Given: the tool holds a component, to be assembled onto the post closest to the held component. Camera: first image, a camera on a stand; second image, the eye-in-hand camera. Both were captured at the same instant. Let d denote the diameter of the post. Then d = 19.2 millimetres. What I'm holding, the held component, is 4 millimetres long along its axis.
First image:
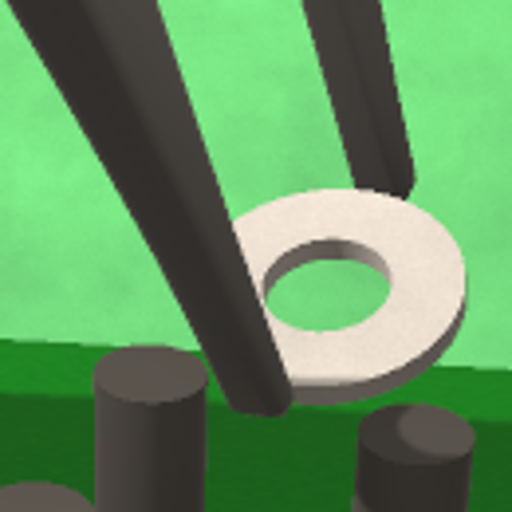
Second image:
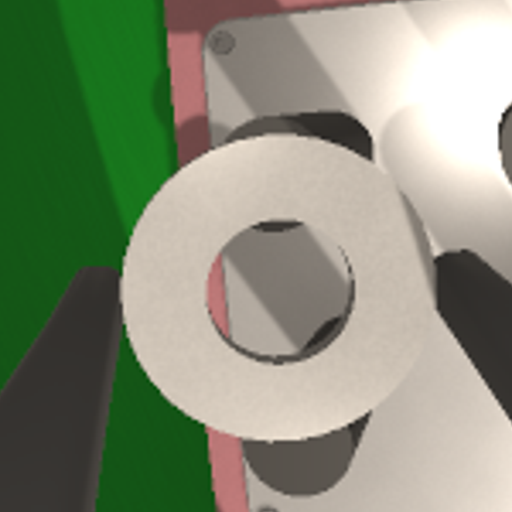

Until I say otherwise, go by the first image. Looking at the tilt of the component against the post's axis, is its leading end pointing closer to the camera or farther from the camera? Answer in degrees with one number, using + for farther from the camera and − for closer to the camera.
+16

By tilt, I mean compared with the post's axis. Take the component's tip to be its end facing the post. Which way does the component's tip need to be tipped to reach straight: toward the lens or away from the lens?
Toward the lens, by 16°.

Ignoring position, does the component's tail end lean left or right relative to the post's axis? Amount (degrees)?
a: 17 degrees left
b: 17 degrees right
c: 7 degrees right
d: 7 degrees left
d
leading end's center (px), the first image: (329, 304)
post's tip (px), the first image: (416, 433)
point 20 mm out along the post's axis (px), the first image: (425, 326)
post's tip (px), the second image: (270, 174)
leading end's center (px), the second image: (278, 286)
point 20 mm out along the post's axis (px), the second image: (239, 185)
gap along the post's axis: 23 mm
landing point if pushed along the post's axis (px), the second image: (308, 260)
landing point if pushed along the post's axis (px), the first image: (322, 429)

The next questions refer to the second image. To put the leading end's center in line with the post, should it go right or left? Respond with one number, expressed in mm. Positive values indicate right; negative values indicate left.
-6
